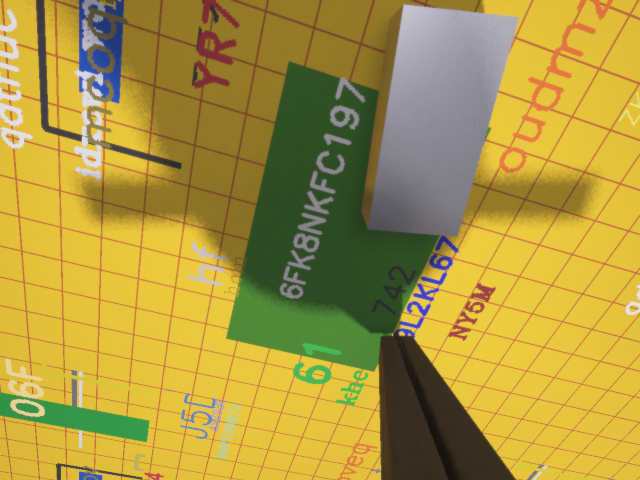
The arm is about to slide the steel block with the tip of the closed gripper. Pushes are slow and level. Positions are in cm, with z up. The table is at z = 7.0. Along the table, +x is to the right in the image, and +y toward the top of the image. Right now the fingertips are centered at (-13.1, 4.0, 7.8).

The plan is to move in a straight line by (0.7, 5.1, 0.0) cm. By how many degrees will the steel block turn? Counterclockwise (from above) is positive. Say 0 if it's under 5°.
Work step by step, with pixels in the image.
The push goes from (394, 346) to (440, 188).
In the image, it goes mostly up.
The center of mass is at (425, 132).
The push's line passes right of the center of mass.
Pushing up, right of the center of mass, turns it counterclockwise.
Answer: 10
